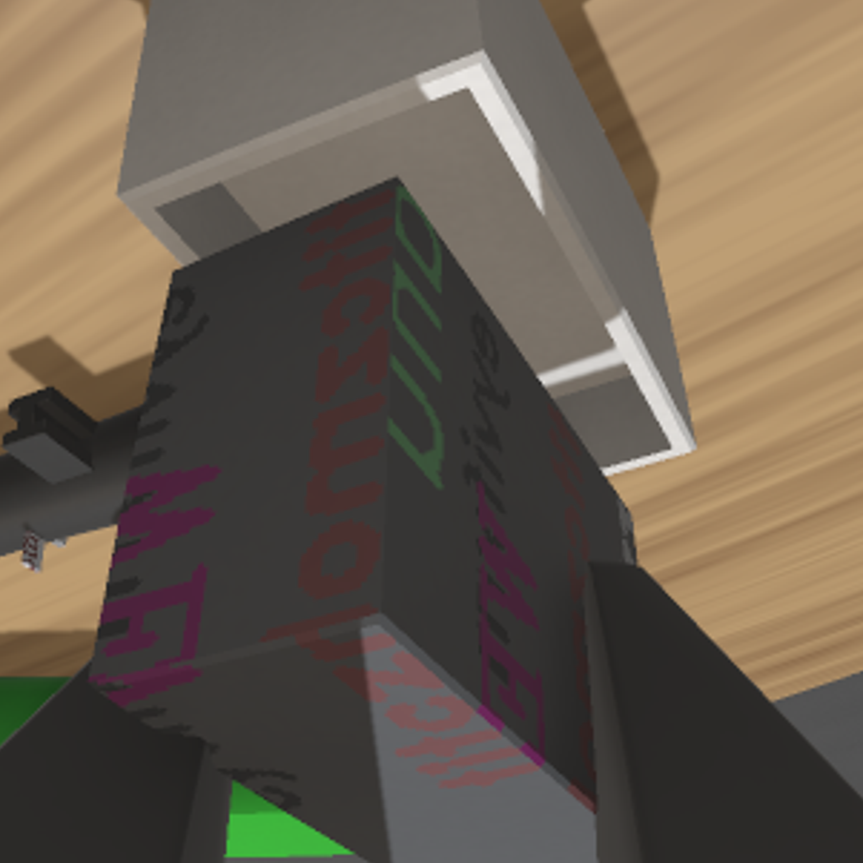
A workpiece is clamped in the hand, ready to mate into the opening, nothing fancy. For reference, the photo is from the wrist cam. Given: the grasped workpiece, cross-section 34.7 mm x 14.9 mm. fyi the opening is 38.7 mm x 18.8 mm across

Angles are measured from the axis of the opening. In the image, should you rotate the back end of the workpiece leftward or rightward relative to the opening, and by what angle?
Rightward, 3°
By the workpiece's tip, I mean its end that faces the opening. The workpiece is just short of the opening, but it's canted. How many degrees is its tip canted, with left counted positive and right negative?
-3°
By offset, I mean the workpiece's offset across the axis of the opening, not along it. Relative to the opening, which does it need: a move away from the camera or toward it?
toward
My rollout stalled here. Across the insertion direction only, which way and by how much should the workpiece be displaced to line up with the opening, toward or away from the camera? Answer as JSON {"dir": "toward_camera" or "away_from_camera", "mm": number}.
{"dir": "toward_camera", "mm": 2.9}
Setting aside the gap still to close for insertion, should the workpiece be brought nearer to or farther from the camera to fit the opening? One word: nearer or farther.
nearer
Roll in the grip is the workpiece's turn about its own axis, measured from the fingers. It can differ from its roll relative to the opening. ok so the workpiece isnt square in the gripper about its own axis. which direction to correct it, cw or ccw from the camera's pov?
cw
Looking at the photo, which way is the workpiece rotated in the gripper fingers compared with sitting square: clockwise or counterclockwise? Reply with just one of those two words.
counterclockwise
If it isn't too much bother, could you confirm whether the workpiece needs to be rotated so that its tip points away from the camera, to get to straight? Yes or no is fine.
No
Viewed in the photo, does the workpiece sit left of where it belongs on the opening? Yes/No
Yes
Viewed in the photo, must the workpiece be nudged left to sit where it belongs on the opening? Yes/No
No
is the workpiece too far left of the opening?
yes
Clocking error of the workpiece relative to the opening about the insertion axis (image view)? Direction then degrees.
CCW 3 deg
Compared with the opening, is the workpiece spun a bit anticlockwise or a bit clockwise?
anticlockwise
